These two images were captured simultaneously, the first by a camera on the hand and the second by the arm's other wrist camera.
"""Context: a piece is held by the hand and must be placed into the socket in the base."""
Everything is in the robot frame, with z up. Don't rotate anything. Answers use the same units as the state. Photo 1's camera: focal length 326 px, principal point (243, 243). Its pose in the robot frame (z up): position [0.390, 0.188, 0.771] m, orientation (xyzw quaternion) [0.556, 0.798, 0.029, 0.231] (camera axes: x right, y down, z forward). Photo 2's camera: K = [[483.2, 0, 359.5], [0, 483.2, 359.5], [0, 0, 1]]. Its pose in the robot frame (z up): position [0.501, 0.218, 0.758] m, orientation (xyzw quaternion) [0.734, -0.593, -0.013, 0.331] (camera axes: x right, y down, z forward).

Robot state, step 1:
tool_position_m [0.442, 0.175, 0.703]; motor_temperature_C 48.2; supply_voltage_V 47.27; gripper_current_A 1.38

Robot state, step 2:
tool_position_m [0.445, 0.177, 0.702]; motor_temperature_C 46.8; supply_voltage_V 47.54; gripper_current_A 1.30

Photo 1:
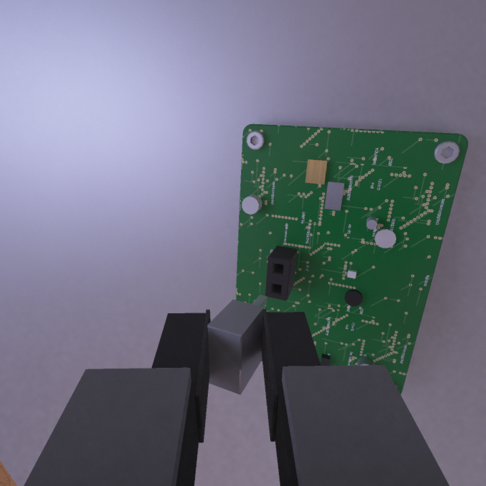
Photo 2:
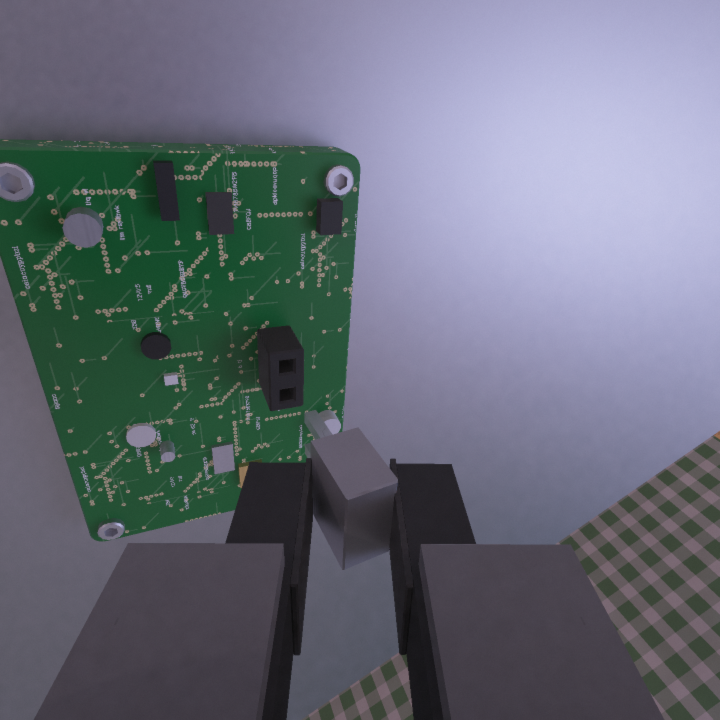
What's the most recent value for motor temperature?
46.8 C

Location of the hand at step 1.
[0.442, 0.175, 0.703]

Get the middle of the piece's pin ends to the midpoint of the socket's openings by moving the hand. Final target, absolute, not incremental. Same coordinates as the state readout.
[0.444, 0.176, 0.681]
